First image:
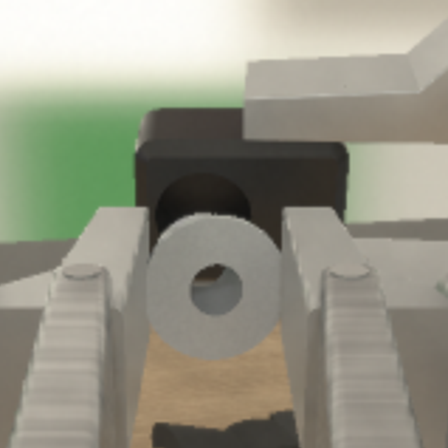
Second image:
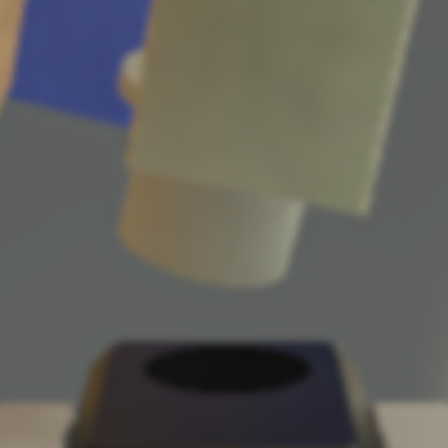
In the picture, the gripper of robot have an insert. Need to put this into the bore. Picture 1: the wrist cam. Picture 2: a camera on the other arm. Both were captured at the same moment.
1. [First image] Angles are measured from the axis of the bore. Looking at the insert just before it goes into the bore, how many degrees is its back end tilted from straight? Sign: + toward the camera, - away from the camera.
+14°
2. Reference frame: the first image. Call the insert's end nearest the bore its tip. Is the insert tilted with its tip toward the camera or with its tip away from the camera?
It's tilted 14° with its tip away from the camera.
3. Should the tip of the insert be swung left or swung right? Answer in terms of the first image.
It should be swung right.
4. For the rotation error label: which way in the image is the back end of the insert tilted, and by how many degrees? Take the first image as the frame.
Right, 9°
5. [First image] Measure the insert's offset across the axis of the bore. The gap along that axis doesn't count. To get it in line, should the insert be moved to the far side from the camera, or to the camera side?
To the camera side, 2.5 mm.
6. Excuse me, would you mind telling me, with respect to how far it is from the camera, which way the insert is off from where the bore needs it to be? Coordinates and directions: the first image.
Too far from the camera
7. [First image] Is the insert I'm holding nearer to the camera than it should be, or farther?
It's farther than it should be.
